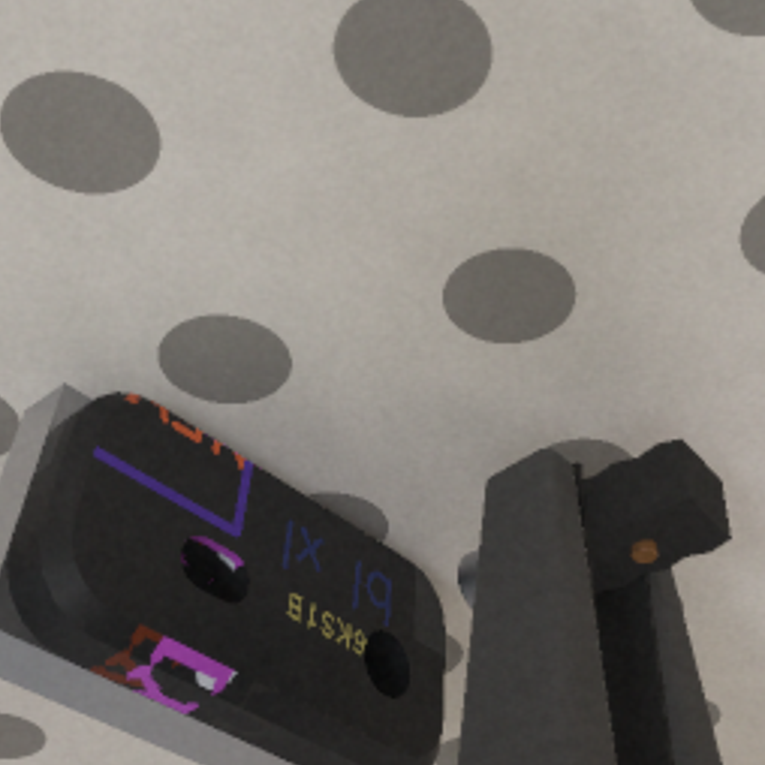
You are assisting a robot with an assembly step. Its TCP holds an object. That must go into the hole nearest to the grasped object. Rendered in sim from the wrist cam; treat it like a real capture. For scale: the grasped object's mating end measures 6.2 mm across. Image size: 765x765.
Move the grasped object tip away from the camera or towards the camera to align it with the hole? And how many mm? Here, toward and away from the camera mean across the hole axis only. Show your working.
Leading end at (474, 584), hole at (387, 663)
Gap along the axis ≈ 13.5 mm
Pushed straight in, it lands at (377, 634)
Its miss has a component of 1.8 px away from the camera
Scale that way ≈ 6.07 px/mm
Offset = 1.8 / 6.07 = 0.3 mm
Answer: Towards, 0.3 mm

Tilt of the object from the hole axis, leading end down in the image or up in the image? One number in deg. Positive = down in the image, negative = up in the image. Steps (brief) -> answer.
Leading end at (474, 584)
20 mm back along its center line: (641, 515)
If it were straight, that would be at (632, 503)
The difference has a component of 14.7 px down in the image
At about 10.69 px/mm, that's 14.7 / 10.69 = 1.4 mm
Its tail end leans asin(1.4 / 20) = 4° that way, so its leading end points up in the image
Answer: -4

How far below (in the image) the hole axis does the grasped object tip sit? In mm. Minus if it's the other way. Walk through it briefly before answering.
Leading end at (474, 584), hole at (387, 663)
Gap along the axis ≈ 13.5 mm
Pushed straight in, it lands at (377, 634)
Its miss has a component of 30.7 px up in the image
Scale that way ≈ 9.86 px/mm
Offset = 30.7 / 9.86 = 3.1 mm
Answer: -3.1

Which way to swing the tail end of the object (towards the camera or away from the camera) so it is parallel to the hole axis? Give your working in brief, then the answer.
If it were straight, the object would be seen about 57° from end-on
It's seen about 60° from end-on
Its tail end leans 60 - 57 = 3° away from the camera, so its leading end points towards the camera
Answer: Towards
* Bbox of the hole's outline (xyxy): [364, 630, 410, 698]
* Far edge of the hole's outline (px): (406, 653)
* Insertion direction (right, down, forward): [-0.79, 0.51, 0.34]
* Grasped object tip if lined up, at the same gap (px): (485, 614)
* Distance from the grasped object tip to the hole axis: 3.1 mm
